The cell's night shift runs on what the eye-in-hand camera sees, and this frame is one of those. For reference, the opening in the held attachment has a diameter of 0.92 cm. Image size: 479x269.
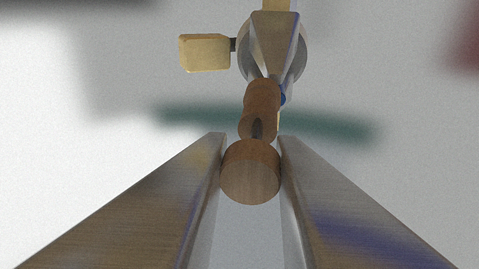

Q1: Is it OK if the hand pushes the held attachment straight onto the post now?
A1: Not yet. Swing the held attachment's back end 2 deg right, pivoting on its leading end. Move the held attachment 7.1 mm right and 3.9 mm away from the camera. Then push it straight on.
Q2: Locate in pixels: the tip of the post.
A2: (277, 99)
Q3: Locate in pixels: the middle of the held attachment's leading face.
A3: (263, 94)
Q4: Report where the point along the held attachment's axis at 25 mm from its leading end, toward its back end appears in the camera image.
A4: (259, 117)
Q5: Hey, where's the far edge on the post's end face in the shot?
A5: (277, 106)
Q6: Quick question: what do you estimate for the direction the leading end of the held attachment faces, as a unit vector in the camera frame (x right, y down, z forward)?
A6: [0.12, -0.51, 0.85]
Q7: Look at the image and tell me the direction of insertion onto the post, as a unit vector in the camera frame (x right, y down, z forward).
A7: [0.08, -0.48, 0.87]
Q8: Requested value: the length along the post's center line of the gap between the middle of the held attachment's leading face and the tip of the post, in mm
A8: 1.4
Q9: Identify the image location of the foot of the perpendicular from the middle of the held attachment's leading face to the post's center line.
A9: (277, 101)
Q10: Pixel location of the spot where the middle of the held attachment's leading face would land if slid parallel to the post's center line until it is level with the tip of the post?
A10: (263, 93)
